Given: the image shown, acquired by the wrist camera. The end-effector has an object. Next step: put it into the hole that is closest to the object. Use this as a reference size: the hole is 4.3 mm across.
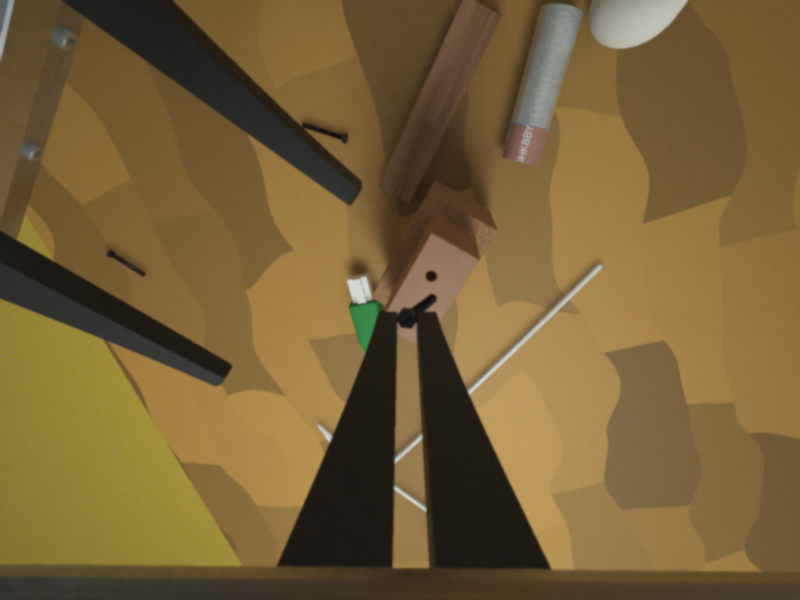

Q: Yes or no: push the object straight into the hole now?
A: No. Tilt the object's back end 13° right and 7° to the far side, pivoting on its leading end. Shift the object 1.5 mm left and 5.6 mm to the far side. Then slide it straight in.
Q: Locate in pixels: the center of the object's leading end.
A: x=432, y=298
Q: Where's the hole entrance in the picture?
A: x=431, y=276
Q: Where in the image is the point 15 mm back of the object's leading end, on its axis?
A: x=417, y=310
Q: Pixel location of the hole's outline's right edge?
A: x=436, y=277
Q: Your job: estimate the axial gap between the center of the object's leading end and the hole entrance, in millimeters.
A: 36.7 mm
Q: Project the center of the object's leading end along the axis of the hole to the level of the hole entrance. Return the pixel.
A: x=437, y=262
